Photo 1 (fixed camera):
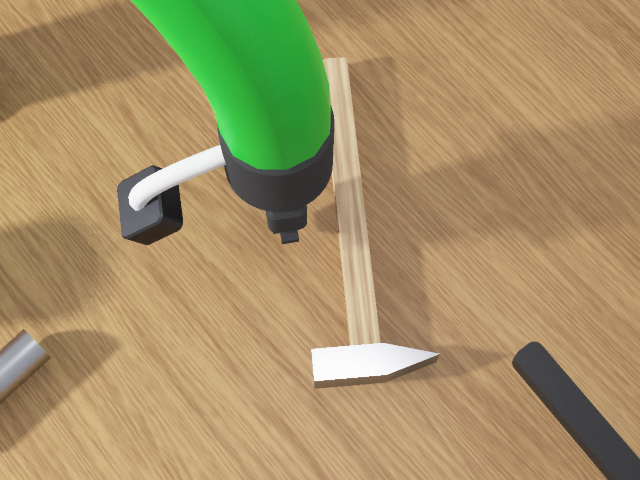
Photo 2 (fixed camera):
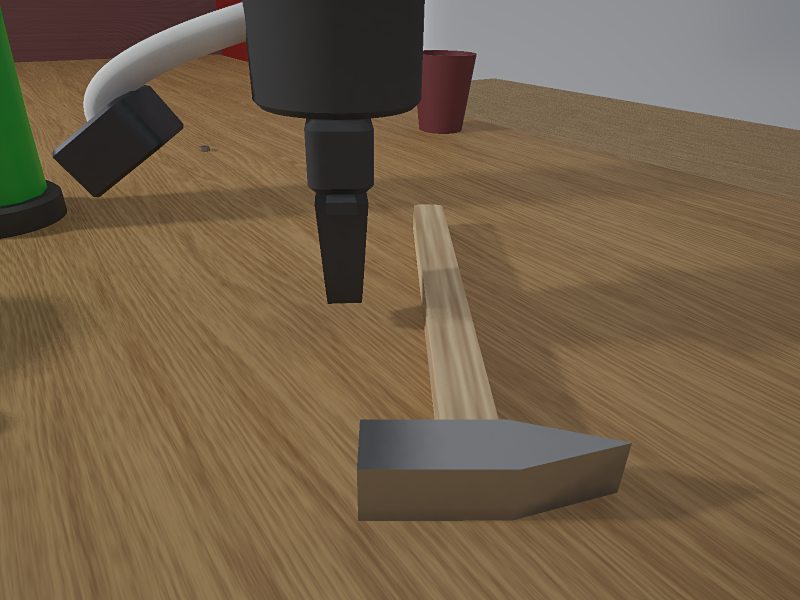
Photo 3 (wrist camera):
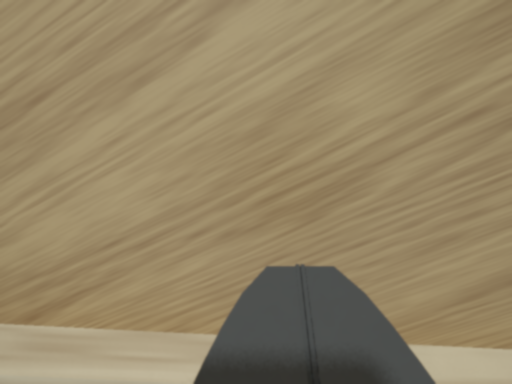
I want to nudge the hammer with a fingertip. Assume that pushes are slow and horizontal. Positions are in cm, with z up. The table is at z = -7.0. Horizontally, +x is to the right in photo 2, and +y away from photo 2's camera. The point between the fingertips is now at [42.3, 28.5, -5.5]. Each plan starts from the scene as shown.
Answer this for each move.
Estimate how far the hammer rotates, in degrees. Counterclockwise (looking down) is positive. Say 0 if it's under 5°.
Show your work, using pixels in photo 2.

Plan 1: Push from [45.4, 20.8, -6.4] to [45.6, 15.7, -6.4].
Center of mass: [460, 429]
Path: [403, 403] to [407, 499]
Looking along the push, its line passes 2.1 cm right of the center of mass.
Pushing on the right turns it counterclockwise.
Answer: 15

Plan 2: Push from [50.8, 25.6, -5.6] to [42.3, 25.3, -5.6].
Center of mass: [460, 429]
Path: [511, 328] to [339, 329]
Looking along the push, its line passes 6.9 cm right of the center of mass.
Pushing on the right turns it counterclockwise.
Answer: 45

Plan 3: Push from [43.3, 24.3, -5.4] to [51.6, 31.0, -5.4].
Center of mass: [460, 429]
Path: [357, 338] to [509, 276]
Looking along the push, its line passes 7.1 cm left of the center of mass.
Pushing on the left turns it clockwise.
Answer: -24

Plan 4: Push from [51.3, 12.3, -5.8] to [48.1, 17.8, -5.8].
Center of mass: [460, 429]
Path: [610, 582] to [477, 443]
Looking along the push, its line passes 0.1 cm right of the center of mass.
That leaves almost no lever to turn it.
Answer: 0

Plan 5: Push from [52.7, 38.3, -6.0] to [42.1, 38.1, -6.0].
Center of mass: [460, 429]
Path: [506, 237] to [353, 236]
Looking along the push, its line passes 19.6 cm right of the center of mass.
Pushing on the right turns it counterclockwise.
Answer: 21

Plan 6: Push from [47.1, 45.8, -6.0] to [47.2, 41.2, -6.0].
Center of mass: [460, 429]
Path: [421, 201] to [425, 221]
The line of the push goes through the center of mass.
That leaves almost no lever to turn it.
Answer: 0

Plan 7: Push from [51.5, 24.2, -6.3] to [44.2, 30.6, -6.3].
Center of mass: [460, 429]
Path: [530, 356] to [381, 291]
Looking along the push, its line passes 6.8 cm right of the center of mass.
Pushing on the right turns it counterclockwise.
Answer: 24
